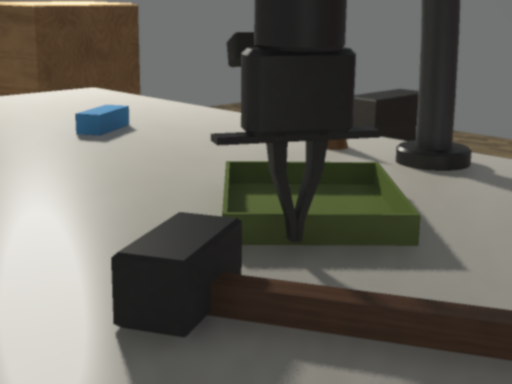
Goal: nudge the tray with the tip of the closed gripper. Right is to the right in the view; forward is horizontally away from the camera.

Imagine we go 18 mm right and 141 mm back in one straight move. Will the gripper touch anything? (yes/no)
yes
